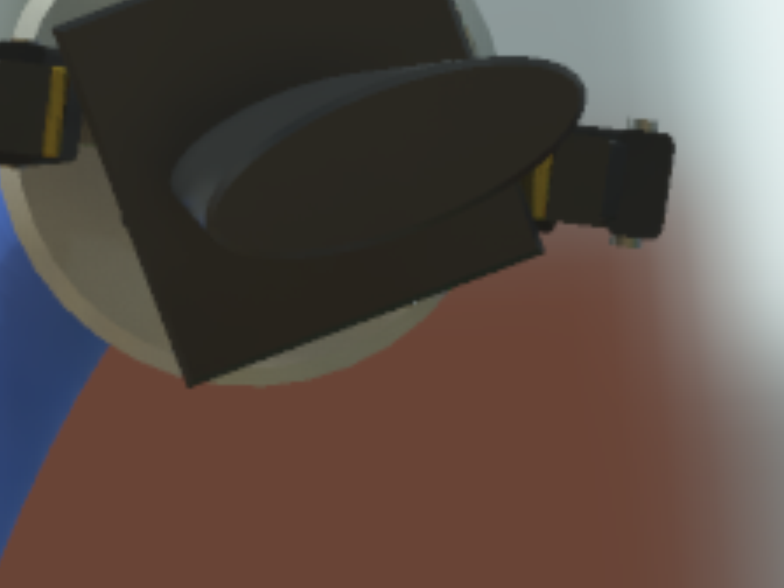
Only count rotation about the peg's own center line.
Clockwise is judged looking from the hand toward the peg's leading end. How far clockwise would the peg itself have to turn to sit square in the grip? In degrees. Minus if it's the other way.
-28
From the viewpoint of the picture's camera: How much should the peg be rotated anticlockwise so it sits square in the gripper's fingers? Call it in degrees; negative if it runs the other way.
-28
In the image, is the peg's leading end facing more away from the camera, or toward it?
Toward
